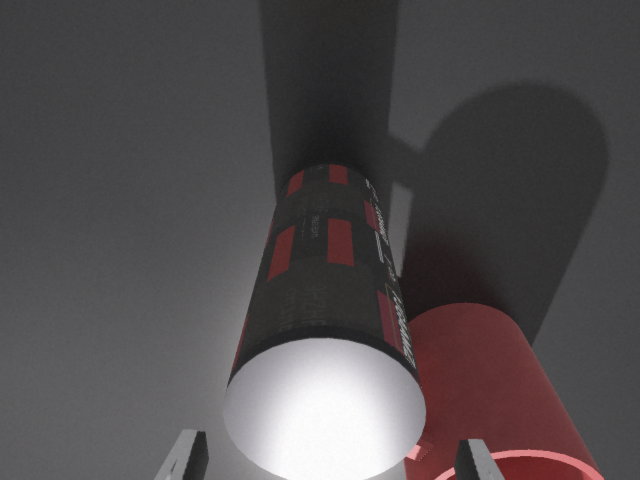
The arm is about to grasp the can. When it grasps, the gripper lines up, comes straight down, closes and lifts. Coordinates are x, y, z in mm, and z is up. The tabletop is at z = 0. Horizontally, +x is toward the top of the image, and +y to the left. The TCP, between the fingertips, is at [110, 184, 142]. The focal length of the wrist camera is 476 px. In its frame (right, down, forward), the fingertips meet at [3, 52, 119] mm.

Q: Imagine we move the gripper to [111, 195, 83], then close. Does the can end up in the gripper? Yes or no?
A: No

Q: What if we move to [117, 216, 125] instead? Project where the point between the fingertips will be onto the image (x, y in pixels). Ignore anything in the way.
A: [217, 377]

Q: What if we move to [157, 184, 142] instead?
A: [334, 290]

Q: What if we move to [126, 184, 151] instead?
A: [332, 432]

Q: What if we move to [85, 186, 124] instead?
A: [325, 457]

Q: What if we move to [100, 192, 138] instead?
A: [302, 461]

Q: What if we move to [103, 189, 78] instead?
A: [317, 318]
